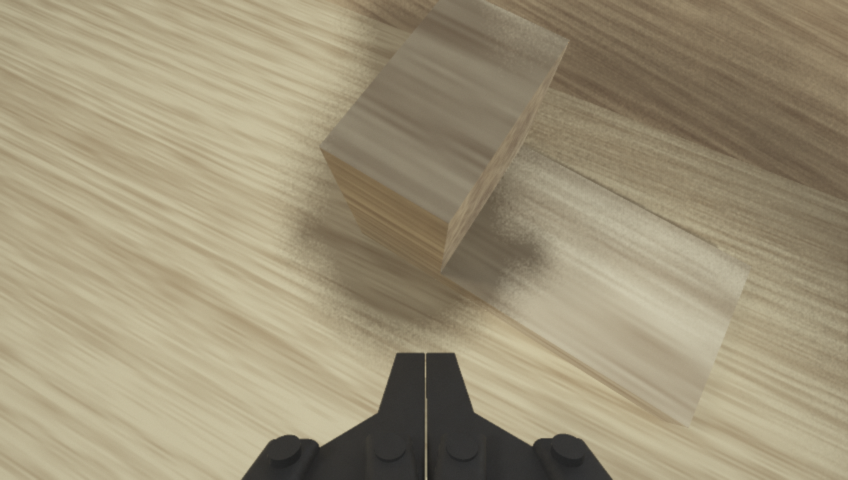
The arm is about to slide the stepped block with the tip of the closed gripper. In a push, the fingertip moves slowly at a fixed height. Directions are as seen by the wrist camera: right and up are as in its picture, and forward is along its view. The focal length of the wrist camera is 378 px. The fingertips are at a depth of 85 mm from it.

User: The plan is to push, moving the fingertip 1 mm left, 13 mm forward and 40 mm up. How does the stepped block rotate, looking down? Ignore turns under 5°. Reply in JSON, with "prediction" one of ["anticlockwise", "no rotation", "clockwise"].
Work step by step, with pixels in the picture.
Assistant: The push goes from [425, 384] to [419, 209].
In the picture, it goes mostly up.
The center of mass is at [497, 199]. Projected to the push's height, it's at [513, 163].
The push's line passes left of the center of mass.
Pushing up, left of the center of mass, turns it clockwise.
Answer: {"prediction": "clockwise"}
